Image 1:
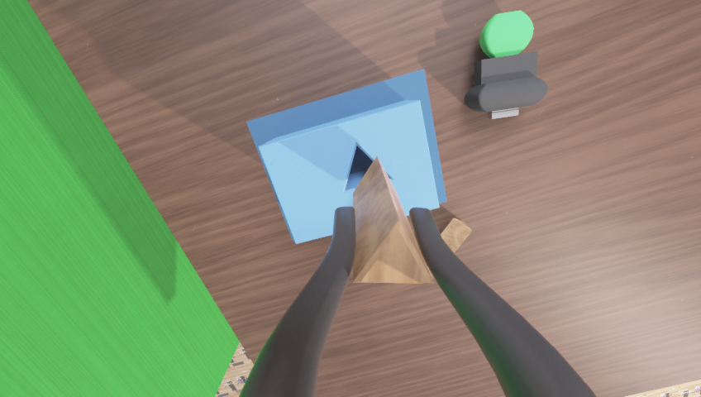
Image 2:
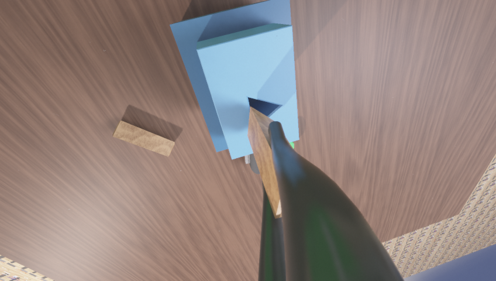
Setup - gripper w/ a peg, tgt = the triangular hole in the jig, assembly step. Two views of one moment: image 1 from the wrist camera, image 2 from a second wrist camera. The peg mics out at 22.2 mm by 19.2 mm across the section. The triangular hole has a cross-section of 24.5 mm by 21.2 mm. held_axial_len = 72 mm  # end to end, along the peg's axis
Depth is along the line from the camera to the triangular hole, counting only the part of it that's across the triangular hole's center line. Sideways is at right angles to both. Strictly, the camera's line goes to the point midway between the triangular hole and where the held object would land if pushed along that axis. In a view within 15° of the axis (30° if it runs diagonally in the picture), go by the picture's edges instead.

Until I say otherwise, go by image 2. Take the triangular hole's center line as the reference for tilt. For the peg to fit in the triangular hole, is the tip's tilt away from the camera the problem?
Yes
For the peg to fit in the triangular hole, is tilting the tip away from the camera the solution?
No
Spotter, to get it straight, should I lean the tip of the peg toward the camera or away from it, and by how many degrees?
Toward the camera, 2°
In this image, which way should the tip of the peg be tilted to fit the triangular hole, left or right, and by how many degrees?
Left, 2 degrees
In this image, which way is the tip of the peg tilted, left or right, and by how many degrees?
Right, 2 degrees
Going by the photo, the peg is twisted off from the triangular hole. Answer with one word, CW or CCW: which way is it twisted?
CW
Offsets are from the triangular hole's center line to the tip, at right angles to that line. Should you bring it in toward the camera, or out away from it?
In toward the camera
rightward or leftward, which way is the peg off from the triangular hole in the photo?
leftward
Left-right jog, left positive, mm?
-5.6 mm
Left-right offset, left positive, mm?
5.6 mm
